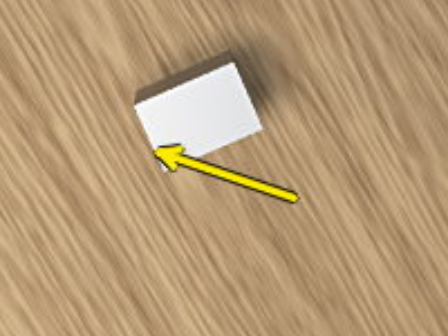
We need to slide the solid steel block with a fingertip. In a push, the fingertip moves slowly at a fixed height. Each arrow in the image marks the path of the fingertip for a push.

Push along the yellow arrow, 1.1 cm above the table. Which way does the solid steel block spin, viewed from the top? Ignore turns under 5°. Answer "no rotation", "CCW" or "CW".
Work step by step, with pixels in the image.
The push goes from [294, 197] to [159, 152].
In the image, it goes mostly left.
The center of mass is at [197, 109].
The push's line passes below the center of mass.
Pushing left, below the center of mass, turns it clockwise.
Answer: CW
